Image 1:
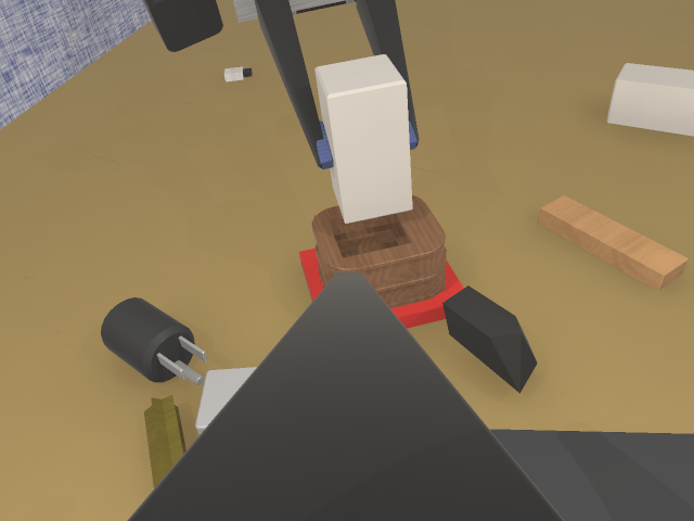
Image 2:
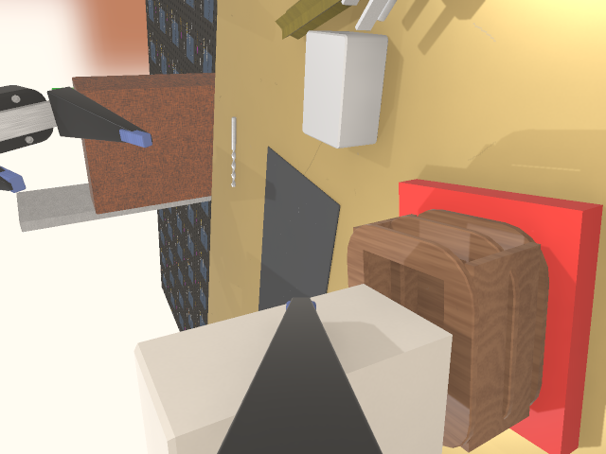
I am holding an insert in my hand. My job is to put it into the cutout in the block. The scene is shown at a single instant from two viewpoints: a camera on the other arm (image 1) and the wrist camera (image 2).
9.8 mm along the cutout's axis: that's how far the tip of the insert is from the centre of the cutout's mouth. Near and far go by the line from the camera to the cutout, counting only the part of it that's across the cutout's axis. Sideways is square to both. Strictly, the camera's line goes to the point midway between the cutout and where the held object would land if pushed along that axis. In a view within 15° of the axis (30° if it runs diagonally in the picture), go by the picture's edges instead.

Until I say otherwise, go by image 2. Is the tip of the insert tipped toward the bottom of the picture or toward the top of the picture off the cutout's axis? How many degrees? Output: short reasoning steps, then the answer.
Tip at [402, 361]
50 mm back along its center line: [237, 424]
If it were straight, that would be at [238, 431]
The difference has a component of 7.3 px toward the top of the picture
At about 4.61 px/mm, that's 7.3 / 4.61 = 1.6 mm
Its back end leans asin(1.6 / 50) = 2° that way, so its tip points toward the bottom of the picture
Answer: 2° down
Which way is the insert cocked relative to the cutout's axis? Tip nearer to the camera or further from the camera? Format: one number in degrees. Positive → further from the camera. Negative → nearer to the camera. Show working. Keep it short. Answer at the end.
If it were straight, the insert would be seen about 56° from end-on
It's seen about 55° from end-on
Its back end leans 56 - 55 = 1° nearer to the camera, so its tip points further from the camera
Answer: 1
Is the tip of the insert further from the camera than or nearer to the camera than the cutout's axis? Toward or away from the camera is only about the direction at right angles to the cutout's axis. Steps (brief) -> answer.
Image 2: tip at [402, 361], cutout at [399, 317]
Image 1: tip at [371, 199], cutout at [367, 230]
Let g be the gap along the axis, d the offset away from image 2's camera, and s the offset downward in image 2
s ≈ 11.9 mm
In image 2 it looks 3.9 mm out along the axis: 0.81 g + 0.59 d - 0.03 s = 3.9
In image 1 it looks 15.7 mm out along the axis: 0.8 g - 0.38 d + 0.45 s = 15.7
Solving: g = 9.9 mm, d = -6.4 mm
Answer: Nearer
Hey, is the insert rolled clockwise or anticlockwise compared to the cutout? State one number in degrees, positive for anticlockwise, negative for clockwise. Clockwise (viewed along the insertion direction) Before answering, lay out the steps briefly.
Across its tip, its midline runs from [400, 409] to [405, 309]
Matched to the cutout, that would run from [402, 410] to [403, 307]
So it's rolled about 3° clockwise
Answer: -3
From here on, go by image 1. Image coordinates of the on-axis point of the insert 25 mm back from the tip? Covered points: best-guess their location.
[366, 158]
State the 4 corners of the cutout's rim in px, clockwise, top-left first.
[326, 218], [390, 204], [412, 242], [342, 258]
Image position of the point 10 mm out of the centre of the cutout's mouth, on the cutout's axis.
[366, 214]
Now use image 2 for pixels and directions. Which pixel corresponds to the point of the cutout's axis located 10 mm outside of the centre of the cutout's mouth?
[374, 326]
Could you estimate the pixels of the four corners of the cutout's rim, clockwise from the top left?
[362, 249], [444, 280], [443, 395], [366, 344]
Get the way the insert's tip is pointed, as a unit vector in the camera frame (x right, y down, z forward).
[0.87, -0.15, 0.46]
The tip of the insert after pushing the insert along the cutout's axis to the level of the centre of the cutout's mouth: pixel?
[428, 350]
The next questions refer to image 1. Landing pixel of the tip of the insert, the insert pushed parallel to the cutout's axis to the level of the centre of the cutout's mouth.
[372, 215]
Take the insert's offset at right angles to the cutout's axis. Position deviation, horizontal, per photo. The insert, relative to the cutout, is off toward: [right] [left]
Right
